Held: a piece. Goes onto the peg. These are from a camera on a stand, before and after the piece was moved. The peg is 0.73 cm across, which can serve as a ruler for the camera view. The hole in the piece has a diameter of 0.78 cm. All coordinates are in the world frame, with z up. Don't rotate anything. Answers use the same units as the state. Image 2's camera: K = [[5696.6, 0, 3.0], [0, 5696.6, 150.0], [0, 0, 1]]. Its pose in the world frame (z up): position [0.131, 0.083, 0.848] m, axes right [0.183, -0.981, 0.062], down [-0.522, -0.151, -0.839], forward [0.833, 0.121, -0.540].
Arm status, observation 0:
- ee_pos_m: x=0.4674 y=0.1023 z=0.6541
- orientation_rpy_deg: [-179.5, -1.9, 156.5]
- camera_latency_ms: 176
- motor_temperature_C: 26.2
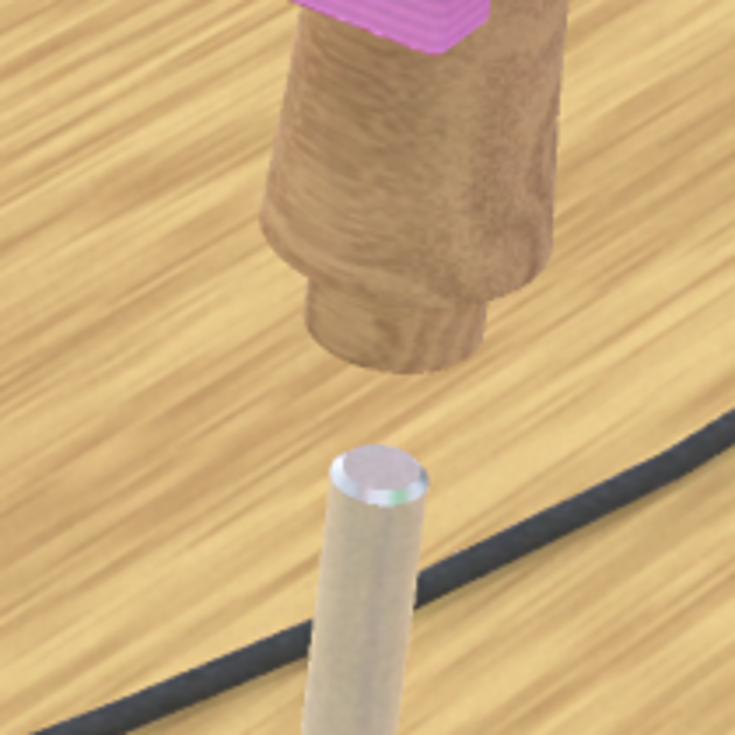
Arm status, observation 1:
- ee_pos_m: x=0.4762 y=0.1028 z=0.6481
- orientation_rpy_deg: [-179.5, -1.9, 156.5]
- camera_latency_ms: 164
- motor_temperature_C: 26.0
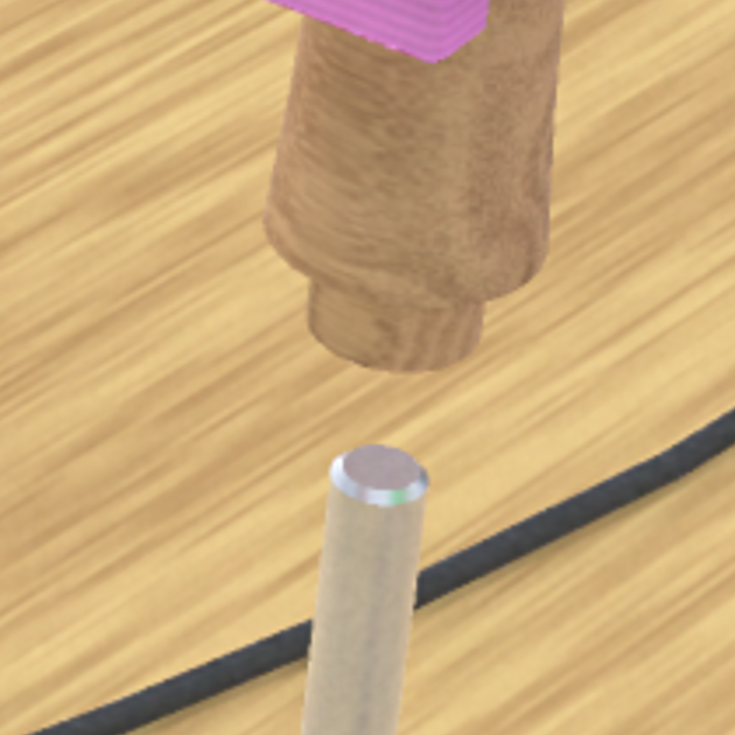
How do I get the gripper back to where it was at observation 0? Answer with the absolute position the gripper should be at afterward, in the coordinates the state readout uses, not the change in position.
x=0.4674 y=0.1023 z=0.6541
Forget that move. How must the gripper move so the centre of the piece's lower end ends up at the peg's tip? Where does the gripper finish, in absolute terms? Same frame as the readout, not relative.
x=0.4743 y=0.1023 z=0.6369
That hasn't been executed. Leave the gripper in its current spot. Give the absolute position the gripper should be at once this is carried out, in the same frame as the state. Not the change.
x=0.4762 y=0.1028 z=0.6481
